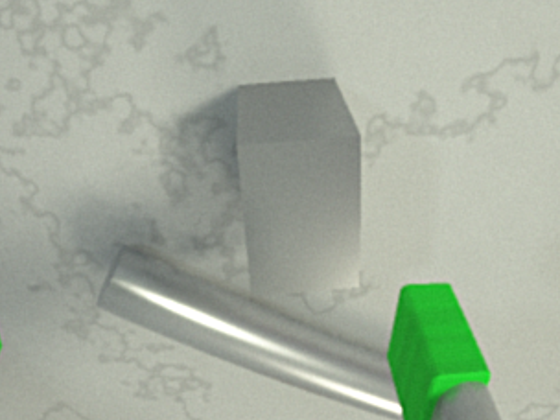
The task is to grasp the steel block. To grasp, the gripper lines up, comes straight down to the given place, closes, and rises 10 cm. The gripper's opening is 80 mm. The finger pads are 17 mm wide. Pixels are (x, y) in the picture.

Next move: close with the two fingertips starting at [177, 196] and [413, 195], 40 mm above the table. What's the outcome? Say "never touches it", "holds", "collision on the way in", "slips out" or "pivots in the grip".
holds
